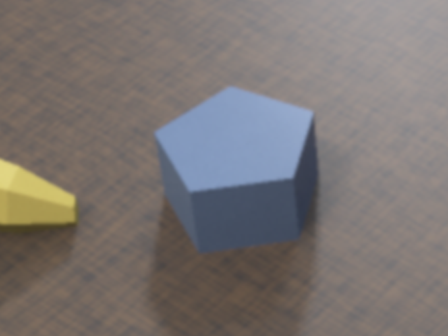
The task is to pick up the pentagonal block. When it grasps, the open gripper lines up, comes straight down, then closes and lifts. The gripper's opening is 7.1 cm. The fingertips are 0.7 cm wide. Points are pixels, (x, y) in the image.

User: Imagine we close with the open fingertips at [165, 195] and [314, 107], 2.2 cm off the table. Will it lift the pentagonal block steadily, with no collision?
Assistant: Yes
